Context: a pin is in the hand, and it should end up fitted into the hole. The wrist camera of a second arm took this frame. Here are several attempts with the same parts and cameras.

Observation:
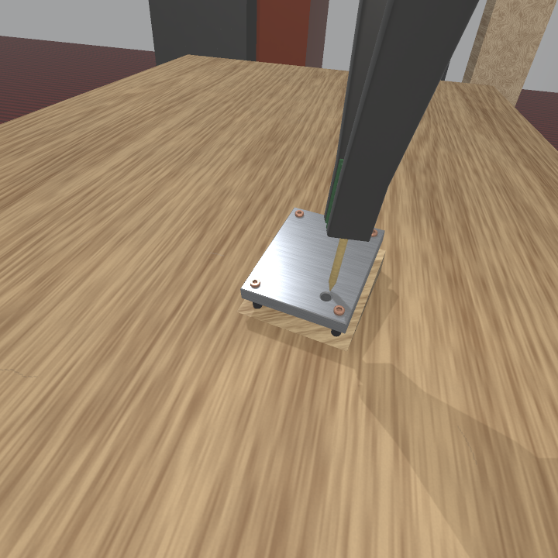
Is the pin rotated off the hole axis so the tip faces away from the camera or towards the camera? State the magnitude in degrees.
Towards, 13°

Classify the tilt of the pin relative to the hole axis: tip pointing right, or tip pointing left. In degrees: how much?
Left, 7°
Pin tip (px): (330, 290)
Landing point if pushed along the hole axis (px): (329, 290)
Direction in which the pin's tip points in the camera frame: [-0.13, 0.79, 0.60]
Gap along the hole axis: 0.2 mm

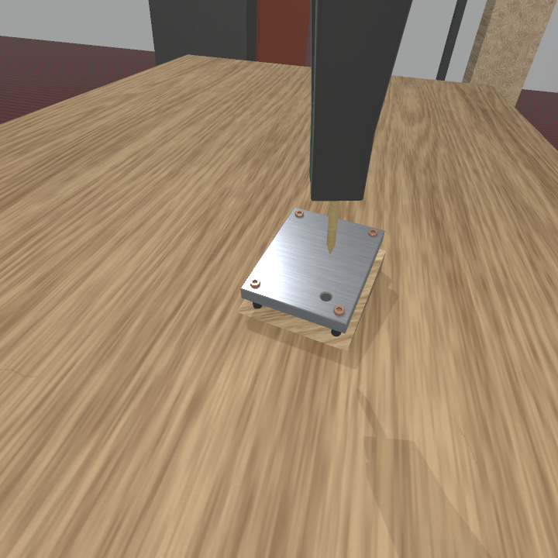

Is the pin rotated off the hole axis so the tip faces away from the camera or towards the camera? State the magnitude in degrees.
0°

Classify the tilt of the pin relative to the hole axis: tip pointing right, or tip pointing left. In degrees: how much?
0°
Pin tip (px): (330, 253)
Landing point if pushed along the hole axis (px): (326, 296)
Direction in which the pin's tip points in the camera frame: [0.03, 0.66, 0.75]
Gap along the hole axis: 28.9 mm

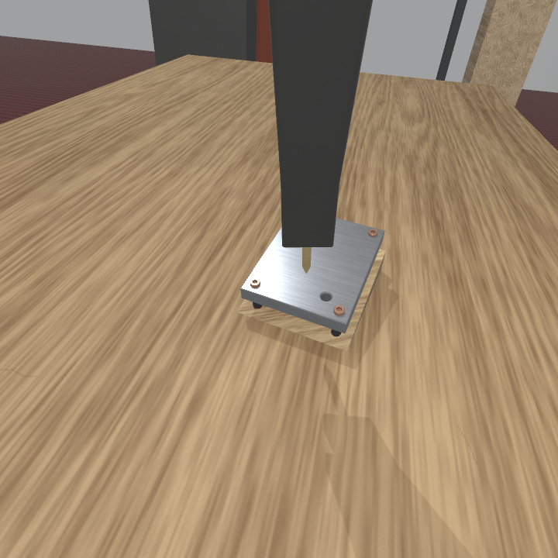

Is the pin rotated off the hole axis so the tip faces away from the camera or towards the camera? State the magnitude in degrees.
Away, 9°

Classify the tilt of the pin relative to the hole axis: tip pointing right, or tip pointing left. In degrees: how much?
0°
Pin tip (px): (306, 272)
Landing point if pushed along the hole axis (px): (305, 295)
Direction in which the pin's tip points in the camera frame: [0.04, 0.53, 0.84]
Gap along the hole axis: 15.8 mm
